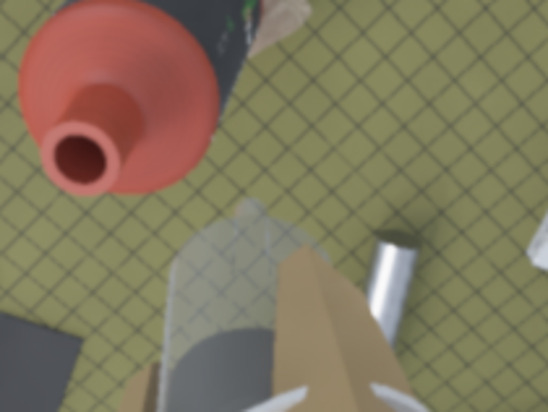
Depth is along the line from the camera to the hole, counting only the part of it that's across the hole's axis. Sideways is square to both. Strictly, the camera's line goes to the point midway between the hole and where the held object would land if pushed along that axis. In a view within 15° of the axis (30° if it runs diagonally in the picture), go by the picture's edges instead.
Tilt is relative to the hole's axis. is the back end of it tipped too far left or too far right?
right
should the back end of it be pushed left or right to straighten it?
left
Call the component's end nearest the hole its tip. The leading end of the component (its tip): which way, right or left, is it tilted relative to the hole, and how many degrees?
Left, 10.0°
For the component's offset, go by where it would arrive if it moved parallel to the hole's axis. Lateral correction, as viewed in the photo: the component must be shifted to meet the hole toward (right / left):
Left
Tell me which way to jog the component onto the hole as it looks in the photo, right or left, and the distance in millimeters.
Left, 28.8 millimeters
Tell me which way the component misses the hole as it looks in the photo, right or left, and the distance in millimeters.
Right, 28.8 millimeters
